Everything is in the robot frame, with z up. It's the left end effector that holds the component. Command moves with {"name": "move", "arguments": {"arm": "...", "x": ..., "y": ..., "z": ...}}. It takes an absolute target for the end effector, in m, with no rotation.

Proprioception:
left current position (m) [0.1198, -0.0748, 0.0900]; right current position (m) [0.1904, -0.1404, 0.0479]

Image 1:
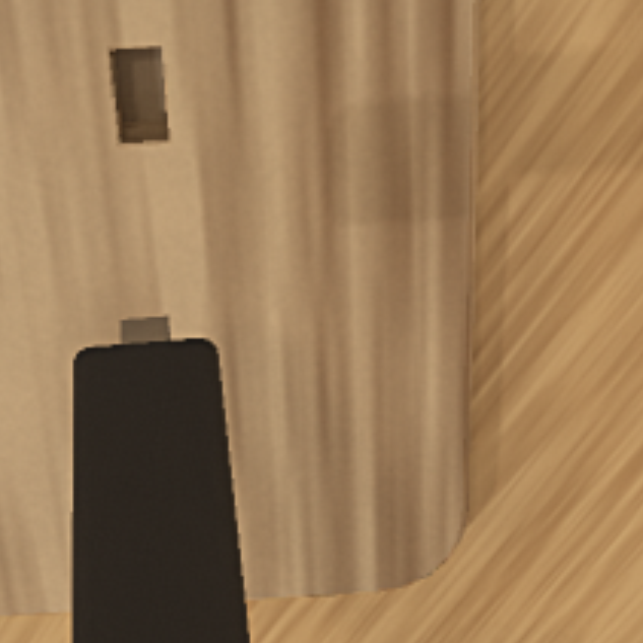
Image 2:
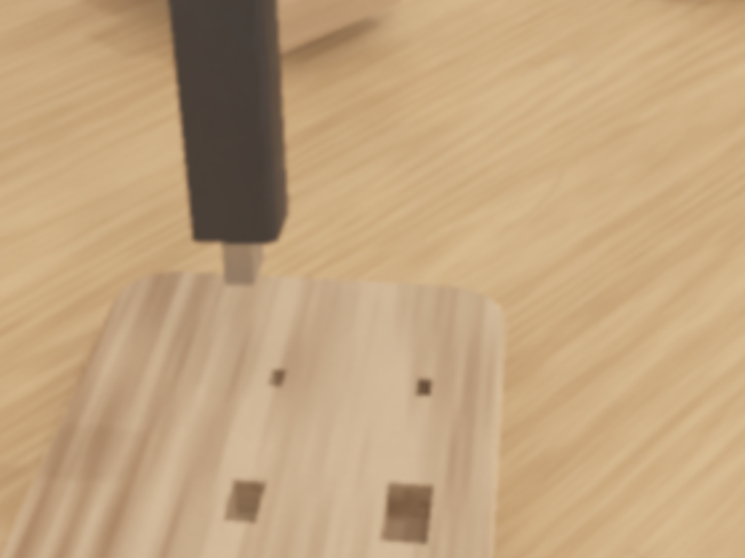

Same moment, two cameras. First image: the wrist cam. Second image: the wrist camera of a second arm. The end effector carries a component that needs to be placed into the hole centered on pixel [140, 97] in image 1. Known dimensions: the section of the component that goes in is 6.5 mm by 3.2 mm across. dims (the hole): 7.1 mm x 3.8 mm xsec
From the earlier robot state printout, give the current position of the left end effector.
[0.1198, -0.0748, 0.0900]

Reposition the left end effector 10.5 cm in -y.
{"name": "move", "arguments": {"arm": "left", "x": 0.1198, "y": -0.1798, "z": 0.0900}}
